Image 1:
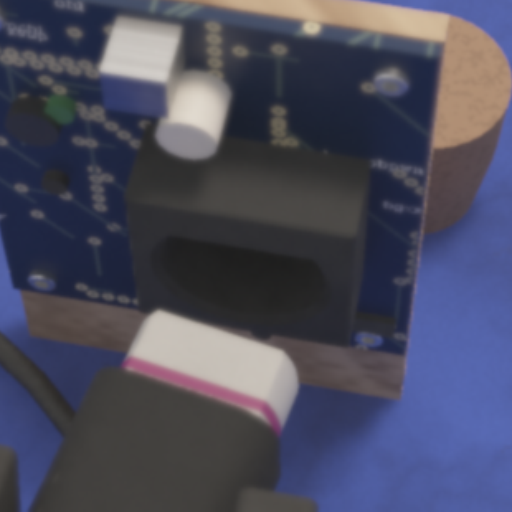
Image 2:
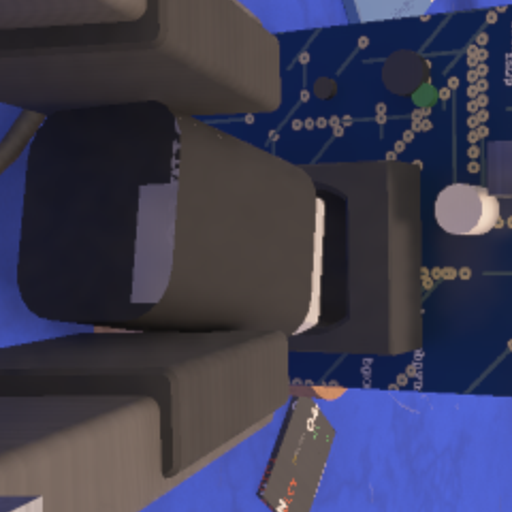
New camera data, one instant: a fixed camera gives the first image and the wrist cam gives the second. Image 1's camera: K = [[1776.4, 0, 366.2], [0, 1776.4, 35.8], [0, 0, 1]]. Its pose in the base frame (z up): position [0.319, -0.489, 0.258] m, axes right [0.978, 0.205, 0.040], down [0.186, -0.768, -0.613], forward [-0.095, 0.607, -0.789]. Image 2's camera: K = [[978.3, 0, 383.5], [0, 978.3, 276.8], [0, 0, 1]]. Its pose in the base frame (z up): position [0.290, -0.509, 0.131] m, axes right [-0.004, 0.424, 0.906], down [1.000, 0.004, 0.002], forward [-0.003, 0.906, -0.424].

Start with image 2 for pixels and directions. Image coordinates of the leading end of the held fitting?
(286, 263)
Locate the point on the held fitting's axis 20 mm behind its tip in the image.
(203, 240)
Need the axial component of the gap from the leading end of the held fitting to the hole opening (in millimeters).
13
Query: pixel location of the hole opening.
(305, 258)
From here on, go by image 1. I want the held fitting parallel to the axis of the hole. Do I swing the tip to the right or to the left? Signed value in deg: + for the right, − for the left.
-9
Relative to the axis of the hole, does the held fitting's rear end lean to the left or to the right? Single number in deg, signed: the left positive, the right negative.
9
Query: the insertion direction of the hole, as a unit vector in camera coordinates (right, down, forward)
[0.17, -0.77, 0.61]
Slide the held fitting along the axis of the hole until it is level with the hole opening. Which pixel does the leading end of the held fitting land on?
(244, 260)
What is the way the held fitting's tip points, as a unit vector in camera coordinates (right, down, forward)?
[0.33, -0.74, 0.59]
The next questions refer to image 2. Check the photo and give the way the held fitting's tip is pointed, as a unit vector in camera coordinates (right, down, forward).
[0.42, 0.13, 0.90]
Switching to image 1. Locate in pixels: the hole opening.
(240, 277)
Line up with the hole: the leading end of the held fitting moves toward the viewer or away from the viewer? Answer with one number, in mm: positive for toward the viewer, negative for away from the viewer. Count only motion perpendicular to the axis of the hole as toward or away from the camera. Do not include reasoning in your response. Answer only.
-5
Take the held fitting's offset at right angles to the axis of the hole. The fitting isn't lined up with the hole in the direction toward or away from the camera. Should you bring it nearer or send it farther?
Farther
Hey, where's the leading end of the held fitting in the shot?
(222, 352)
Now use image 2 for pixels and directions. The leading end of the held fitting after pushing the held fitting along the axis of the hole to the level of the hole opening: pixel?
(330, 262)
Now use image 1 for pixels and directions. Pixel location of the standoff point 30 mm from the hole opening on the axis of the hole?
(188, 491)
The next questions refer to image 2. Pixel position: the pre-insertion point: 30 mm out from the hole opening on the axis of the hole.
(189, 262)
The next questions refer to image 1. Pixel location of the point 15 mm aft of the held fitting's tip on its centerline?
(174, 459)
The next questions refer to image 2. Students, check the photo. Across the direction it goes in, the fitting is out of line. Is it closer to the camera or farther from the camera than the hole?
Closer
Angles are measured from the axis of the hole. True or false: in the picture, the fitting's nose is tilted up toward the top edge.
False
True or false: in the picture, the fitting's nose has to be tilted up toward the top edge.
True
